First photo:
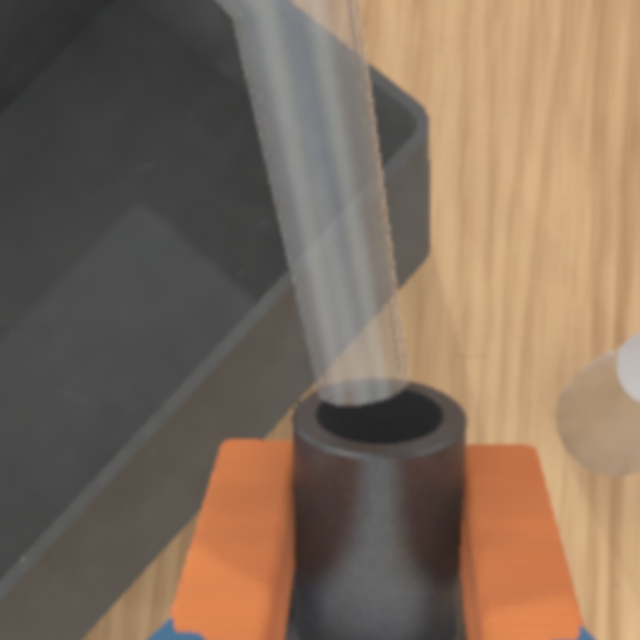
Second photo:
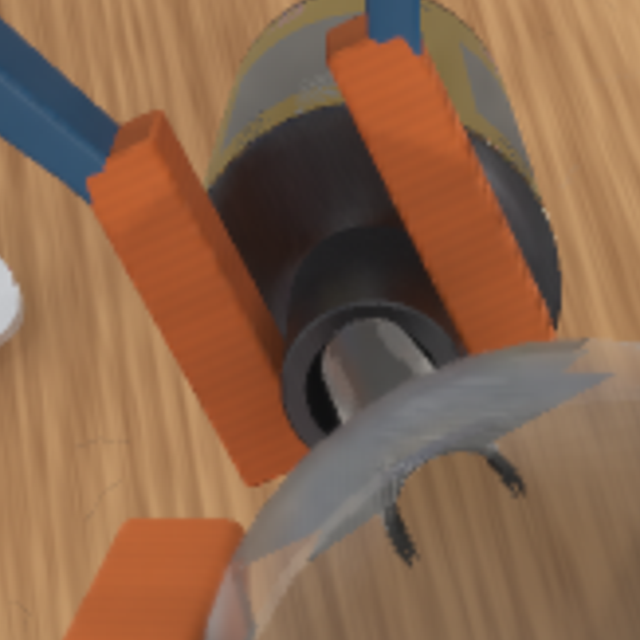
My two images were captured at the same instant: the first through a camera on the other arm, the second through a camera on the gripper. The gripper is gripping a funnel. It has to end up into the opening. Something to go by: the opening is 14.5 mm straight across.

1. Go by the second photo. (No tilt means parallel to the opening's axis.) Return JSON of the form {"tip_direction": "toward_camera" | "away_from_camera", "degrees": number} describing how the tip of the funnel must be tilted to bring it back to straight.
{"tip_direction": "toward_camera", "degrees": 2}

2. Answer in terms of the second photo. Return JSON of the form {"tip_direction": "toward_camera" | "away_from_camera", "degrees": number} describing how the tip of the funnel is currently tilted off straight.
{"tip_direction": "away_from_camera", "degrees": 2}

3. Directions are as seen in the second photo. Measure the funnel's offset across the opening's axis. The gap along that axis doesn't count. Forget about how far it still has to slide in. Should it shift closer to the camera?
No

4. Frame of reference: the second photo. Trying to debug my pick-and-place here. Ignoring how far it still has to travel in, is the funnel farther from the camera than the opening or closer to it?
Closer

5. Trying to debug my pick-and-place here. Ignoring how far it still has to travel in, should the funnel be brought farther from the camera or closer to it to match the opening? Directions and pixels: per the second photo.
Farther

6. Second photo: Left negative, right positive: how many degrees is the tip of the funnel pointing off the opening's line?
-10°

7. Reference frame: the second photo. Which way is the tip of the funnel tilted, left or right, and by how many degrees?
Left, 10 degrees

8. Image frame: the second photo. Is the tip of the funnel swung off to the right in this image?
No.
